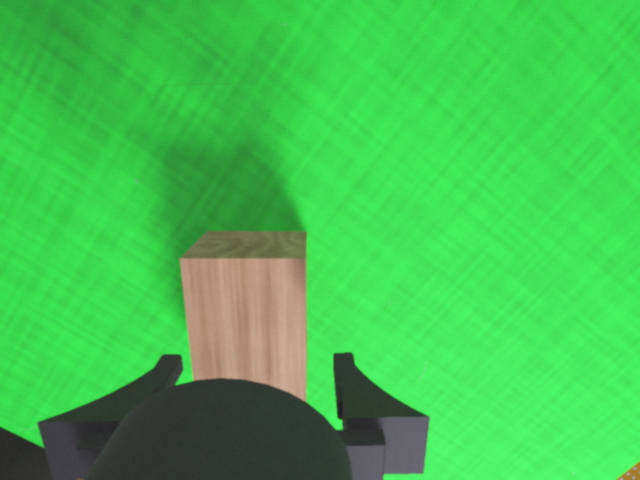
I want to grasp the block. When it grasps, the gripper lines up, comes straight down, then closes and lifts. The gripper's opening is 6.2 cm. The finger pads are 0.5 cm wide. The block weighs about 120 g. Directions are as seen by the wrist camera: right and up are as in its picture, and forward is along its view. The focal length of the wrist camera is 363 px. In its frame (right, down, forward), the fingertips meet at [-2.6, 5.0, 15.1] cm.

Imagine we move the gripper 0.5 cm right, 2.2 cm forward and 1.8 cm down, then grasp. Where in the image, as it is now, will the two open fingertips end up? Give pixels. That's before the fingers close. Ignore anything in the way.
[210, 385] and [340, 383]

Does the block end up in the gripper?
No.

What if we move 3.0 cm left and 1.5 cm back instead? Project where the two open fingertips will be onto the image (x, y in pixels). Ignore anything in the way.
[87, 375] and [253, 373]

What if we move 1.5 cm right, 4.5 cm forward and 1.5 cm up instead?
[241, 306] and [357, 305]

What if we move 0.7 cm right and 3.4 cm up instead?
[199, 280] and [349, 279]

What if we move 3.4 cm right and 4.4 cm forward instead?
[276, 334] and [392, 333]
